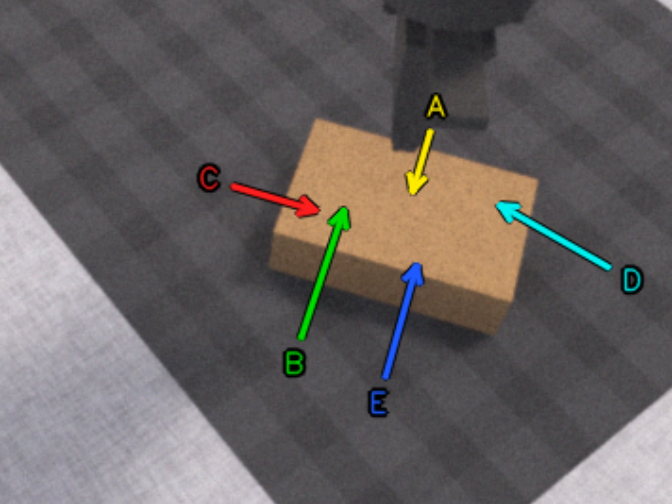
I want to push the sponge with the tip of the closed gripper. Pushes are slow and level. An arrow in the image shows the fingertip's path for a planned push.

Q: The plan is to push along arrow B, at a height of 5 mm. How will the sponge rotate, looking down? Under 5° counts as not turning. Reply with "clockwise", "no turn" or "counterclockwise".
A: clockwise
